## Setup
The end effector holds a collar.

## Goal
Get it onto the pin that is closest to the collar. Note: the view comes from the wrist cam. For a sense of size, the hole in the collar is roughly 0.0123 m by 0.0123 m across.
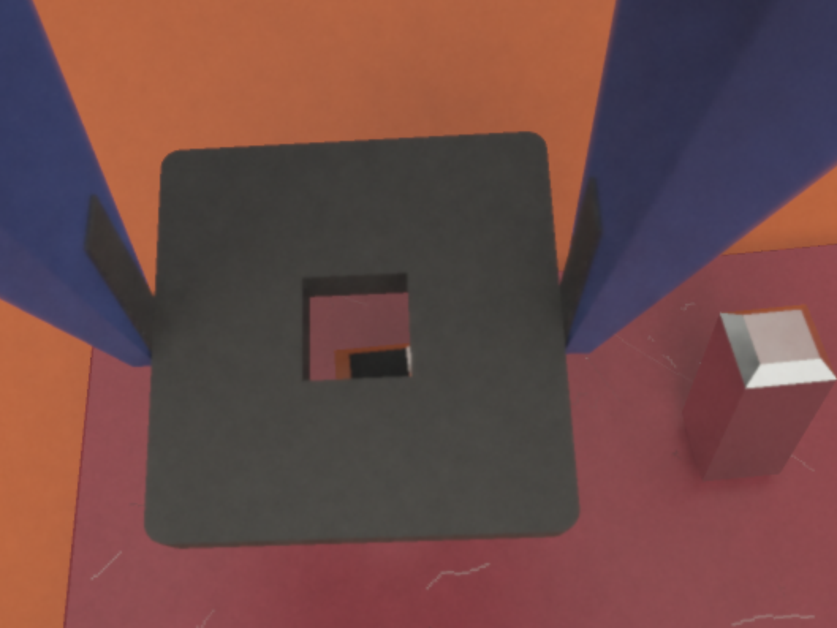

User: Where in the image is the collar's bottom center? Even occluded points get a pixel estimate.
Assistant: (360,343)
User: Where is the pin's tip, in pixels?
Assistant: (380,375)
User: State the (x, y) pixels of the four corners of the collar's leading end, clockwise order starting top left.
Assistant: (176,175), (540,157), (573,536), (161,549)
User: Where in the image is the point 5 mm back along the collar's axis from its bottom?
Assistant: (357,332)
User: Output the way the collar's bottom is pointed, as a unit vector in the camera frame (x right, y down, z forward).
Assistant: [0.07, 0.33, 0.94]
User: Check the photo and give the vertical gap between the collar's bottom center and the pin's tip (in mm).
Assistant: 8
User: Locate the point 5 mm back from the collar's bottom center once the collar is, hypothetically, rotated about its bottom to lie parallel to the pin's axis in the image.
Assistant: (357,320)
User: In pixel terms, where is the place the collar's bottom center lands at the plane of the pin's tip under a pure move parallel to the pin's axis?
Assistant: (364,378)
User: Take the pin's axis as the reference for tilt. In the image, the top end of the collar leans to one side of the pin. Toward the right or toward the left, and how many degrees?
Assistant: Toward the left, 2.4°
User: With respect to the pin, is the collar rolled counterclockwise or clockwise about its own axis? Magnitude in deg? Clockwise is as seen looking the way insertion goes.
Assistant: 4.2 deg clockwise
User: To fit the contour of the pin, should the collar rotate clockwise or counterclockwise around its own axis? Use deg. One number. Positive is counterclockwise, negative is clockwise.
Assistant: +4.2
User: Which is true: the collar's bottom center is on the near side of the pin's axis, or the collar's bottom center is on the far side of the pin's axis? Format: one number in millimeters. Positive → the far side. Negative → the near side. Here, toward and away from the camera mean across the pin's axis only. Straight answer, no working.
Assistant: 0
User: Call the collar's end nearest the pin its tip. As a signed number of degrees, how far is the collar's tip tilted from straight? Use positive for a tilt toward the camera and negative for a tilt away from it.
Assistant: -17.4°
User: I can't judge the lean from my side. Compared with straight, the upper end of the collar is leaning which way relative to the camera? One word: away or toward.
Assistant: toward
